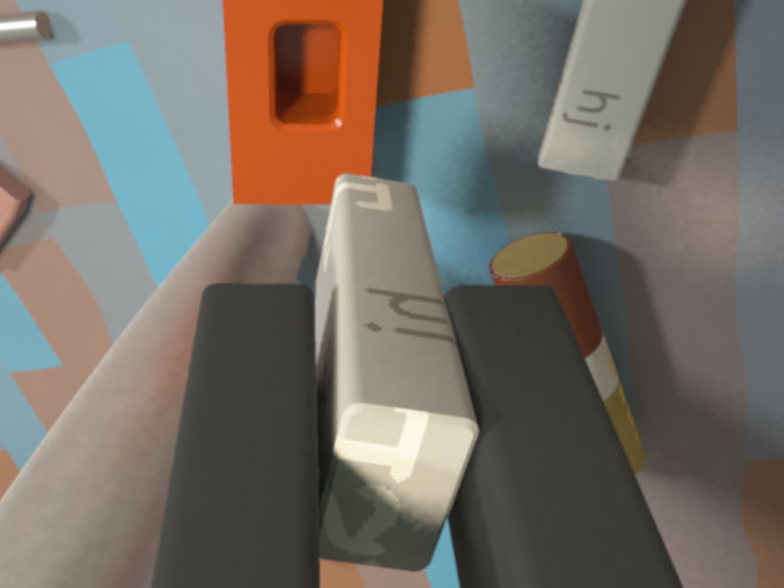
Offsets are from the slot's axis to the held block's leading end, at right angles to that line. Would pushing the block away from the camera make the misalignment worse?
Yes
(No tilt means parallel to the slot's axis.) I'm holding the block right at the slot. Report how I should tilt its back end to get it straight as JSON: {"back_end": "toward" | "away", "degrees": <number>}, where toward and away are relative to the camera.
{"back_end": "away", "degrees": 6.3}
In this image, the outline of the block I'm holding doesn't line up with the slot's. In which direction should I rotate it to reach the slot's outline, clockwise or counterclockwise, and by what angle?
Counterclockwise, 8.7°.
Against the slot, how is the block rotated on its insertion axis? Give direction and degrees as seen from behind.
Clockwise 8.7°
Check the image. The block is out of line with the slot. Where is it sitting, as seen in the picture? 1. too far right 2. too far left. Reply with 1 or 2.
1
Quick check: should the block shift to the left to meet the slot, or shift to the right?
It should shift to the left.
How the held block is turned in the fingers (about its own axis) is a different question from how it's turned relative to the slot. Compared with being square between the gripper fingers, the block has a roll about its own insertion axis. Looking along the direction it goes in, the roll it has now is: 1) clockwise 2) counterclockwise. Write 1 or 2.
1
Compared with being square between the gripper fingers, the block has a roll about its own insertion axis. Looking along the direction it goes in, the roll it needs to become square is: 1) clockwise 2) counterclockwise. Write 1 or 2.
2
